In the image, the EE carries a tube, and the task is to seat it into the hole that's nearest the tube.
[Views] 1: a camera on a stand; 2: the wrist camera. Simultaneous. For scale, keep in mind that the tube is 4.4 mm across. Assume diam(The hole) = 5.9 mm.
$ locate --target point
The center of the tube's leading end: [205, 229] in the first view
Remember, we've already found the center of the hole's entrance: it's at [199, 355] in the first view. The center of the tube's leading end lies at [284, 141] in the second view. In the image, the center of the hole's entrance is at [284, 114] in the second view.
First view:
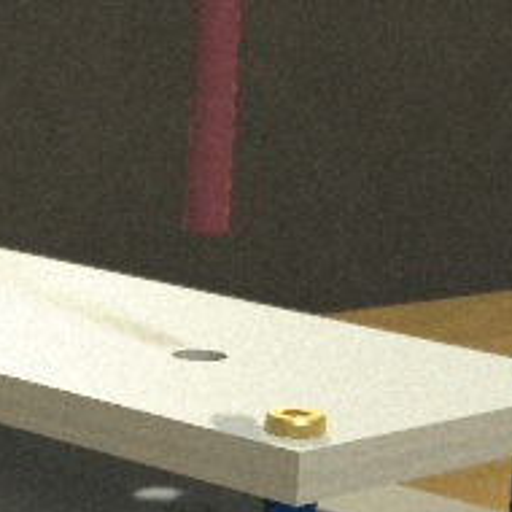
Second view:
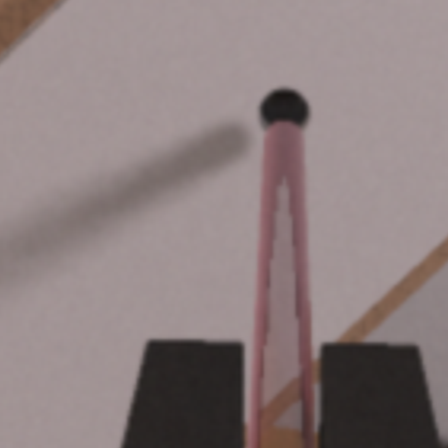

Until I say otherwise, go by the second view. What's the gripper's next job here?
It's lined up and straight, so slide it straight in.

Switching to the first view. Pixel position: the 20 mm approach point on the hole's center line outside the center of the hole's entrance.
[209, 160]

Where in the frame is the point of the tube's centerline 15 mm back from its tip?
[213, 79]

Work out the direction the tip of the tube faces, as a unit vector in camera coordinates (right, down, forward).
[-0.03, 0.95, 0.31]

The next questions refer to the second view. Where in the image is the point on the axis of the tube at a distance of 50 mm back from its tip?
[282, 289]

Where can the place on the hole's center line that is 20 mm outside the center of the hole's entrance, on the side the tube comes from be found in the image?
[284, 157]

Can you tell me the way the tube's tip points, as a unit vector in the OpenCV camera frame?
[0.03, -0.07, 1.00]

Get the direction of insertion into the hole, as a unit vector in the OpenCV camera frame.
[0.03, -0.07, 1.00]

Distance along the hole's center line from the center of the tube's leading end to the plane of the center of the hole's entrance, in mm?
13.0 mm

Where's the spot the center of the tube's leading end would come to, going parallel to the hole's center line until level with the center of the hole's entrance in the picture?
[284, 114]

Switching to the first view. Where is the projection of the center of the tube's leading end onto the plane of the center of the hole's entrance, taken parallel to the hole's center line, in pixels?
[199, 355]
